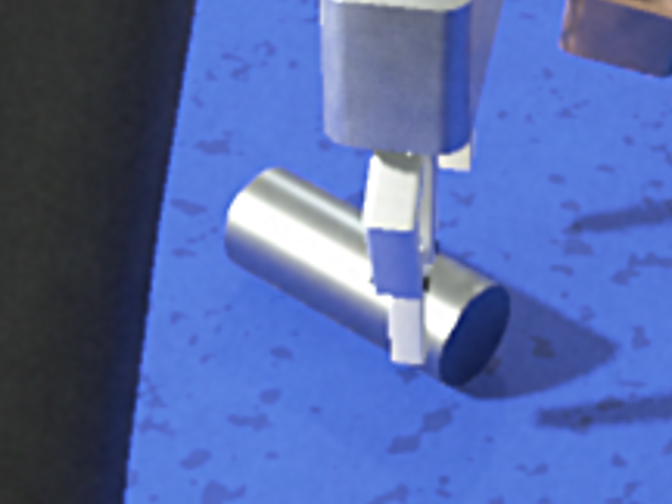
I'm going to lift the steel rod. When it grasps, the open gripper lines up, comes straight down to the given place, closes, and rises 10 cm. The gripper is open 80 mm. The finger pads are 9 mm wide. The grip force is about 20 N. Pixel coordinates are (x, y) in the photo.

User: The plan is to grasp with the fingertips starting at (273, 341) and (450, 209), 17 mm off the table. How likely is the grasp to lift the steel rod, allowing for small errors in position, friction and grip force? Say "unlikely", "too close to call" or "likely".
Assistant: likely
